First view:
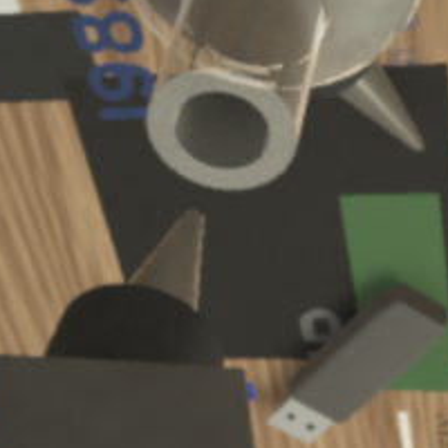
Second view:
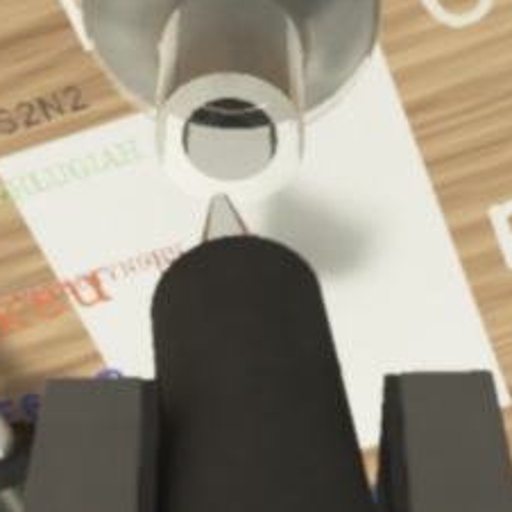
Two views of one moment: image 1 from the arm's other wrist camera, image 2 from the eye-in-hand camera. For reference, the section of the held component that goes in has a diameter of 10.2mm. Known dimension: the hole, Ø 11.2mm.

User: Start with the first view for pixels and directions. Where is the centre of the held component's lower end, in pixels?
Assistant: (194, 216)
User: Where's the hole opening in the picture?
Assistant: (221, 130)
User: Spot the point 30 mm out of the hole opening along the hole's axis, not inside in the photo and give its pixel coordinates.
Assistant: (170, 318)
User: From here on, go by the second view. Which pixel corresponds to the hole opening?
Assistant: (229, 140)
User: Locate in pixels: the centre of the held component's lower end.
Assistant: (219, 200)
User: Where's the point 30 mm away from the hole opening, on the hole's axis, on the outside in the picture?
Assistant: (227, 289)
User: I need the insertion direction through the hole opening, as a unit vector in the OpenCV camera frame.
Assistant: [-0.09, -0.61, 0.79]
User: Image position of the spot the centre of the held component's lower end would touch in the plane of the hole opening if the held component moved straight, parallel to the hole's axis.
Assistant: (221, 137)
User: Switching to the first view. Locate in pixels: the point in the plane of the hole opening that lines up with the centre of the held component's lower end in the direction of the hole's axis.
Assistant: (216, 136)
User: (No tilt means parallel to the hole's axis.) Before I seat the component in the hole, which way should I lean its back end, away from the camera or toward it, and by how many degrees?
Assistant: Away from the camera, by 5 degrees.
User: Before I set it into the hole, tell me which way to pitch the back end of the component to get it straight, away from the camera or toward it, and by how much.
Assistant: Away from the camera by 5°
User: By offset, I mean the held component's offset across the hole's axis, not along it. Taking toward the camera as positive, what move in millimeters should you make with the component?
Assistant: 1.0 mm
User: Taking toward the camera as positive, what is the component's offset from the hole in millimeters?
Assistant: -1.0 mm
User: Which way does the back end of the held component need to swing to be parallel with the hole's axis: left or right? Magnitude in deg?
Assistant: Right, 4 degrees
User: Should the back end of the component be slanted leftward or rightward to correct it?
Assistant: It should be slanted rightward.
